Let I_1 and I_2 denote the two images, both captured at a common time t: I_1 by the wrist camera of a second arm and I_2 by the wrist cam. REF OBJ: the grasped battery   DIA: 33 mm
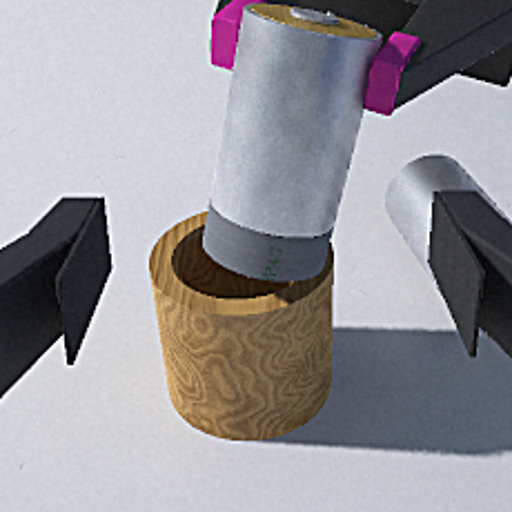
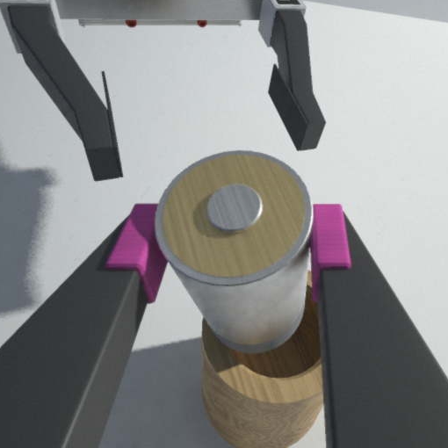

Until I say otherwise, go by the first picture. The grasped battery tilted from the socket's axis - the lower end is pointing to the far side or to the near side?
Near side

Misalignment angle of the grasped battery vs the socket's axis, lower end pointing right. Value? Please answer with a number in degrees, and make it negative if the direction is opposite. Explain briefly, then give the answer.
Lower end at x=263, y=252
50 mm back along its center line: x=303, y=66
If it were straight, that would be at x=254, y=74
The difference has a component of 51.1 px right
At about 4.28 px/mm, that's 51.1 / 4.28 = 11.9 mm
Its upper end leans asin(11.9 / 50) = 14° that way, so its lower end points left
Final answer: -14

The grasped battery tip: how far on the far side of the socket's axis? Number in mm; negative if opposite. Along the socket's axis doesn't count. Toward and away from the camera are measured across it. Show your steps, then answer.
The first picture: lower end at x=263, y=252, socket at x=241, y=255
The second picture: lower end at x=256, y=301, socket at x=278, y=322
Let g be the gap along the axis, d the offset away from the first picture's camera, and s the offset to the right in the first picture
s ≈ 6.0 mm
In the first picture it looks 0.3 mm out along the axis: 0.81 g + 0.59 d - 0.01 s = 0.3
In the second picture it looks 4.6 mm out along the axis: 0.51 g - 0.69 d - 0.52 s = 4.6
Solving: g = 5.6 mm, d = -7.1 mm
Final answer: -7.1

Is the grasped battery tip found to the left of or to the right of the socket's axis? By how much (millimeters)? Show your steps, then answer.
Lower end at x=263, y=252, socket at x=241, y=255
Gap along the axis ≈ 5.5 mm
Pushed straight in, it lands at x=264, y=269
Its miss has a component of 21.8 px right
Scale that way ≈ 3.65 px/mm
Offset = 21.8 / 3.65 = 6.0 mm
Final answer: Right, 6.0 mm

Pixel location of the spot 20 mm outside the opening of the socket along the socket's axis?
x=237, y=193

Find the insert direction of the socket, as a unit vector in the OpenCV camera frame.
[0.03, 0.80, 0.60]

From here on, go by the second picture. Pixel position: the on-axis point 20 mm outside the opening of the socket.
x=286, y=288

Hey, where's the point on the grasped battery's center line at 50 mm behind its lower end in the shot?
x=240, y=233

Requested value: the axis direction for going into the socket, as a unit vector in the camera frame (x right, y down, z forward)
[-0.17, 0.76, 0.63]

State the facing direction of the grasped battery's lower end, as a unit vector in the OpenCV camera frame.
[-0.03, 0.58, 0.81]

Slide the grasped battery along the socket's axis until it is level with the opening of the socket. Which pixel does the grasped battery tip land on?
x=254, y=310
